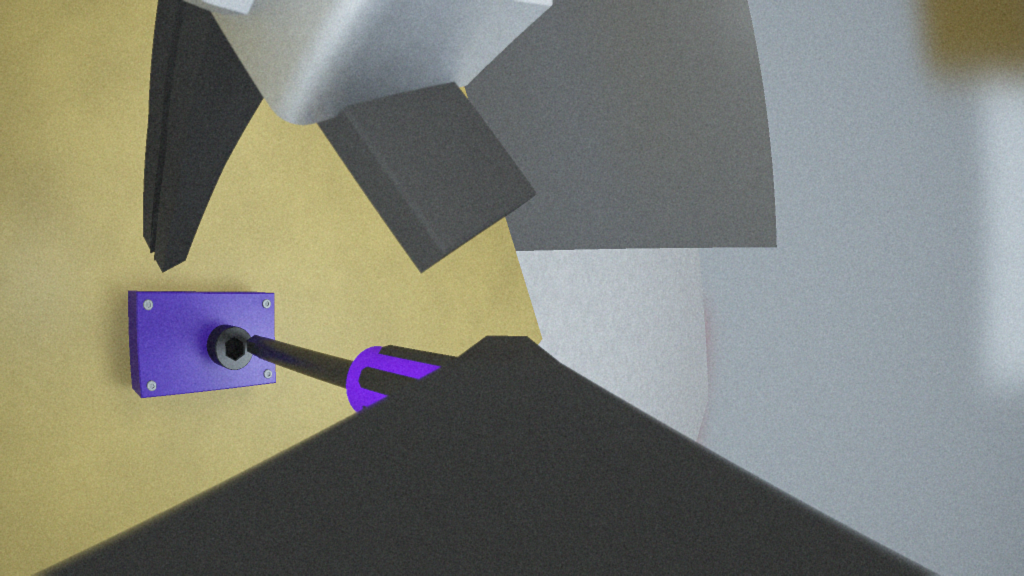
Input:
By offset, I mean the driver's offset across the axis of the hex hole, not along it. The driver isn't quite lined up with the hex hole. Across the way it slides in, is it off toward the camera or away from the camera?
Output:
away
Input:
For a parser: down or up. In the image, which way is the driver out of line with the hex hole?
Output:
up
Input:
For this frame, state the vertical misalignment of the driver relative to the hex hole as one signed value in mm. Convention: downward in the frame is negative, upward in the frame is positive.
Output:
+4.1 mm
